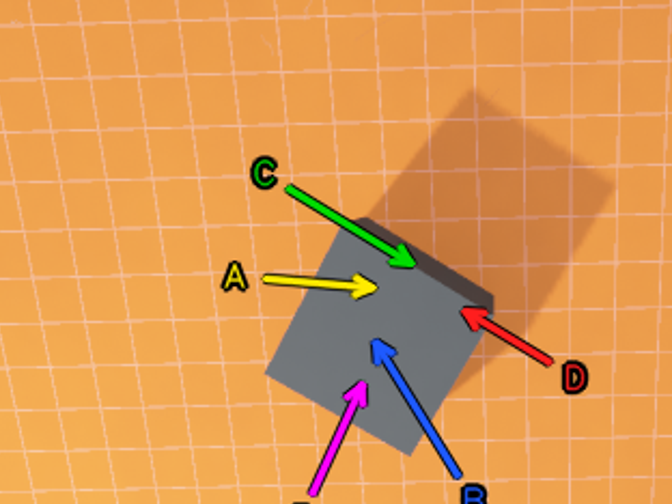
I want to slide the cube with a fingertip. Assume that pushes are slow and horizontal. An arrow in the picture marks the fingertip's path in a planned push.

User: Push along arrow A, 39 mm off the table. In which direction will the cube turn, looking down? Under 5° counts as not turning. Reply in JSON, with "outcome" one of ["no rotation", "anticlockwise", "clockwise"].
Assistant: {"outcome": "clockwise"}
